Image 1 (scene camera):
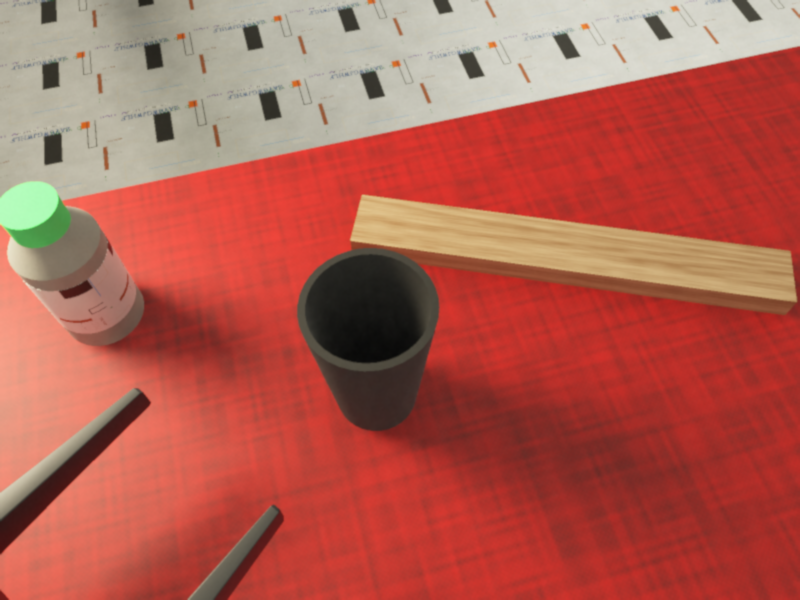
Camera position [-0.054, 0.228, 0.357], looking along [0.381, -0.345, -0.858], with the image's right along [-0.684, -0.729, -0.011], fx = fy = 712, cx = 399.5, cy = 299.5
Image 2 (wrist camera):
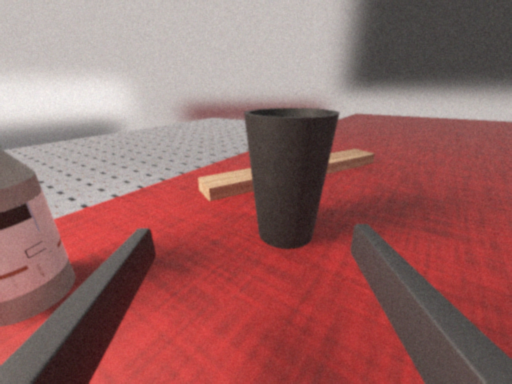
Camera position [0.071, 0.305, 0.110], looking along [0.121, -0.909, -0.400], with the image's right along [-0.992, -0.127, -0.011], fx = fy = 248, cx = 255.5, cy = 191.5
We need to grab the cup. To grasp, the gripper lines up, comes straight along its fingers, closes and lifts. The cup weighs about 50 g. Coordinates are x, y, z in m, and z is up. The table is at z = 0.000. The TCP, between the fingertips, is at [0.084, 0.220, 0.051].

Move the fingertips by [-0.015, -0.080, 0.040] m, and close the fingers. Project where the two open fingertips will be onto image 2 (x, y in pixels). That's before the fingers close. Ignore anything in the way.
[229, 116] and [358, 114]

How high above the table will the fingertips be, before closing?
0.092 m

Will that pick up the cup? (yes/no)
yes

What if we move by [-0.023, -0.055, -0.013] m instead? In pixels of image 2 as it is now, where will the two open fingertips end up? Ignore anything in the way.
[237, 210] and [368, 207]

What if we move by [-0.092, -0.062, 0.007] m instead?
[353, 179] and [492, 177]
